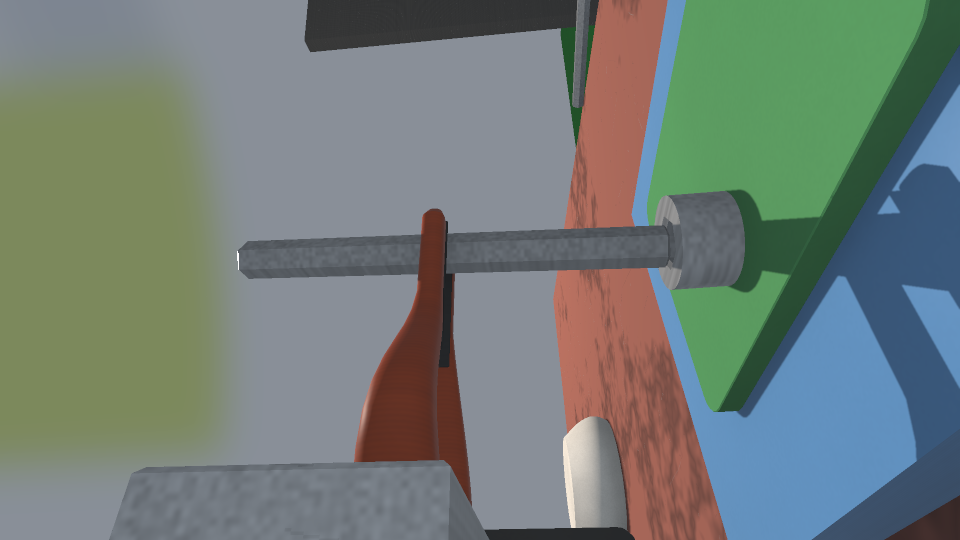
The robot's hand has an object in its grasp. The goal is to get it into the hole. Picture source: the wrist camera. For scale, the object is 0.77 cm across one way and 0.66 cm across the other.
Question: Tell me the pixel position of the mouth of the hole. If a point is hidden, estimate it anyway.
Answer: (667, 242)
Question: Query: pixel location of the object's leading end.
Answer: (667, 246)
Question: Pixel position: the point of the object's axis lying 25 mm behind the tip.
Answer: (528, 250)
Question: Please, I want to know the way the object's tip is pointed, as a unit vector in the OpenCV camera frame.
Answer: [0.99, -0.03, -0.15]
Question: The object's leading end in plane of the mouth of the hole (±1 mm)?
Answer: yes
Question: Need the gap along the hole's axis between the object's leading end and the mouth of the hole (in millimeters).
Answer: 0.5 mm
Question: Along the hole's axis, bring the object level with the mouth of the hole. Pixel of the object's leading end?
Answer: (669, 246)
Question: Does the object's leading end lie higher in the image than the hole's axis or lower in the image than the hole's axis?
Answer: lower
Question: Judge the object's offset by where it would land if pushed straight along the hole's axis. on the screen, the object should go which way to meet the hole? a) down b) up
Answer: b
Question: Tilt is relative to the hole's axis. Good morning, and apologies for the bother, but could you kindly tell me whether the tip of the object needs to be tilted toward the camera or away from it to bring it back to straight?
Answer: Away
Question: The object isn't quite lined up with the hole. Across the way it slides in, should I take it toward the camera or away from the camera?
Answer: away
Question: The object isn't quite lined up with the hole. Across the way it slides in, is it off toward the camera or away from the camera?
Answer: toward
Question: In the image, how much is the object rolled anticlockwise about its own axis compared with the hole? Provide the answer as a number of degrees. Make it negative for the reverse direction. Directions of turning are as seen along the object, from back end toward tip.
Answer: -12
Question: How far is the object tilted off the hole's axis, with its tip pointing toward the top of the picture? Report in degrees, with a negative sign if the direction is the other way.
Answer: -2
